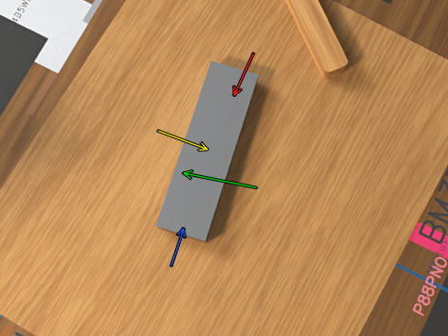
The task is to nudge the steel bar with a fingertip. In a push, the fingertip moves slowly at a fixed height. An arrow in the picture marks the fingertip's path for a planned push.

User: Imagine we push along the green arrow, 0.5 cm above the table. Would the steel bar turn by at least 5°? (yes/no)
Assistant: yes
